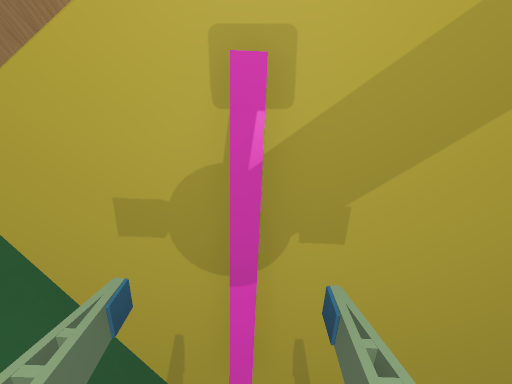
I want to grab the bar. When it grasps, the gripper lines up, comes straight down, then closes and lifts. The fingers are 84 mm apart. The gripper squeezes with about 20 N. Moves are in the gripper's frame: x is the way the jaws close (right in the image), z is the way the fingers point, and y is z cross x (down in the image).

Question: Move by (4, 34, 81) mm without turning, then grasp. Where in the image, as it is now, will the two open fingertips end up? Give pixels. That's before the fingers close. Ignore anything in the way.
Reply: (189, 253) and (298, 257)

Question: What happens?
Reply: It's held firmly, and lifts cleanly.

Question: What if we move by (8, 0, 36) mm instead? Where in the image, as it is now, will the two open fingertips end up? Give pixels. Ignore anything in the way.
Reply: (173, 248) and (322, 253)

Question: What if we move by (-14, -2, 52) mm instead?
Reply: (146, 229) and (282, 234)

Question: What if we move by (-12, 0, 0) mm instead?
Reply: (104, 291) and (297, 298)

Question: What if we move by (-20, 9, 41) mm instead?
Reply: (130, 254) and (272, 260)

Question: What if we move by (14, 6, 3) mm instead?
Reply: (166, 299) and (351, 306)

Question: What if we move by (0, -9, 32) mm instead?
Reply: (156, 235) and (312, 241)
